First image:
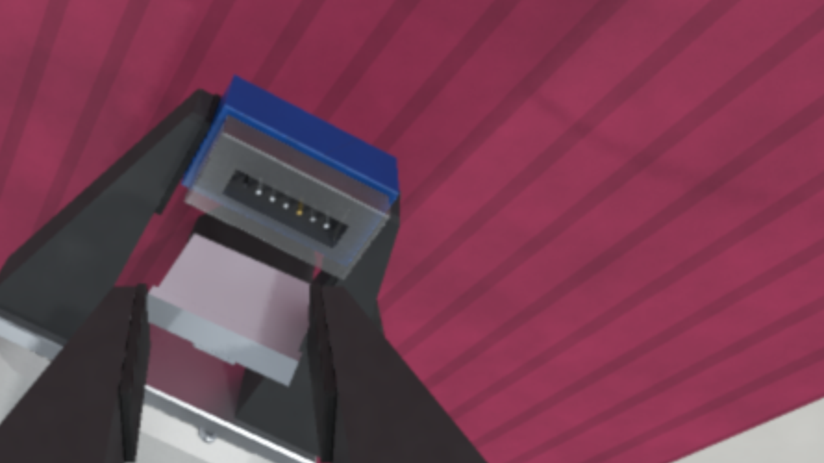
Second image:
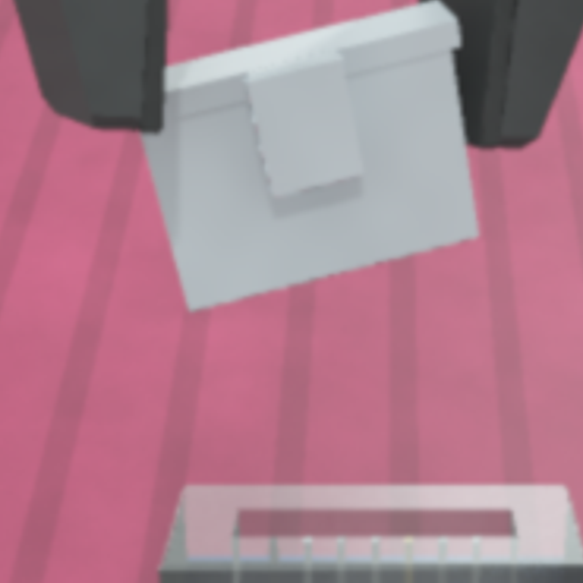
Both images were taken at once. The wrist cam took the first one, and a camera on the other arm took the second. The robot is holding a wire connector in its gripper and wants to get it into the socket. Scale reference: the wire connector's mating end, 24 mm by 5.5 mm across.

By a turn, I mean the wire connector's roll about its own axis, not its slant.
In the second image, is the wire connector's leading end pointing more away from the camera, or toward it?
away

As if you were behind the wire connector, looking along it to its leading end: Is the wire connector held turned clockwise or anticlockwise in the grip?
clockwise

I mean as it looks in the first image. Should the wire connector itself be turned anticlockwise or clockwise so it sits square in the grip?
anticlockwise
